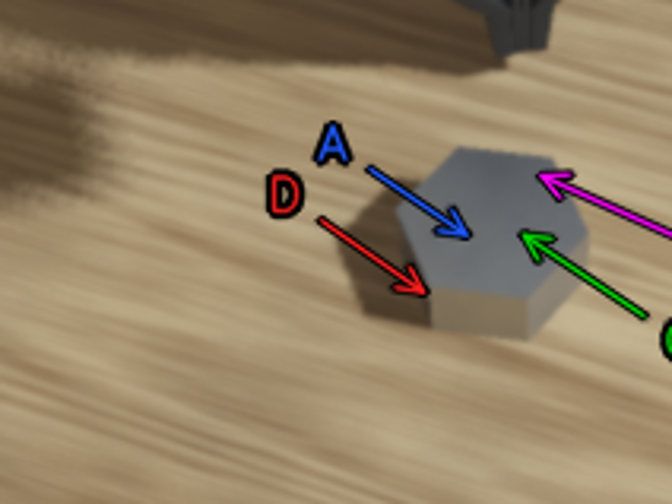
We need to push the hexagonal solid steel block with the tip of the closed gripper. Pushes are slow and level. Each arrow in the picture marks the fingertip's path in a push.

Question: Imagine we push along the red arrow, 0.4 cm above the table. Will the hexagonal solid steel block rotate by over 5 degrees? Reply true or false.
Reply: true
